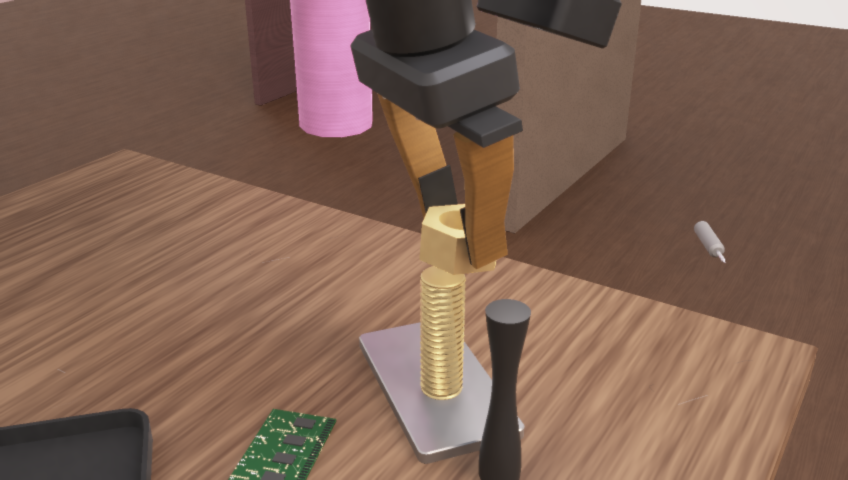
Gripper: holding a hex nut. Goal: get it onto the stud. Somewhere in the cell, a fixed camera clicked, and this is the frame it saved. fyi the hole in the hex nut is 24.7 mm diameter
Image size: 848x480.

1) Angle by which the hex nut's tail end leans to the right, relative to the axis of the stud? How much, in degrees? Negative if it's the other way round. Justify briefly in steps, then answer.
Lower end at [459, 256]
10 mm back along its center line: [461, 238]
If it were straight, that would be at [459, 238]
The difference has a component of 1.4 px to the right
At about 1.95 px/mm, that's 1.4 / 1.95 = 0.7 mm
Its tail end leans asin(0.7 / 10) = 4° that way, so its lower end points to the left
So: 4
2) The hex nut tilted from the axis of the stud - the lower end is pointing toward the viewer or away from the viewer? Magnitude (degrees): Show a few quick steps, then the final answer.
If it were straight, the hex nut would be seen about 61° from end-on
It's seen about 64° from end-on
Its tail end leans 64 - 61 = 3° away from the viewer, so its lower end points toward the viewer
So: Toward, 3°
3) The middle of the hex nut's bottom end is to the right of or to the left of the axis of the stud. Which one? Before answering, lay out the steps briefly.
Lower end at [459, 256], stud at [442, 275]
Gap along the axis ≈ 8.2 mm
Pushed straight on, it lands at [459, 269]
Its miss has a component of 16.2 px to the right
Scale that way ≈ 1.92 px/mm
Offset = 16.2 / 1.92 = 8.4 mm
So: Right
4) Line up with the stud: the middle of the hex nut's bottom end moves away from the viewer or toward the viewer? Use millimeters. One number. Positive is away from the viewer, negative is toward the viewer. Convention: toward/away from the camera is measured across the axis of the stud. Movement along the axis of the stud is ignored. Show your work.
Lower end at [459, 256], stud at [442, 275]
Gap along the axis ≈ 8.2 mm
Pushed straight on, it lands at [459, 269]
Its miss has a component of 5.6 px away from the viewer
Scale that way ≈ 0.95 px/mm
Offset = 5.6 / 0.95 = 5.9 mm
So: -5.9
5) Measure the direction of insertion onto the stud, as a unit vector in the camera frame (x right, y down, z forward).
[0.00, 0.89, 0.46]
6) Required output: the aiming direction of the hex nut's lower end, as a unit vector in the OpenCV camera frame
[-0.07, 0.90, 0.43]
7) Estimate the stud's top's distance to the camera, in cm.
43.6 cm
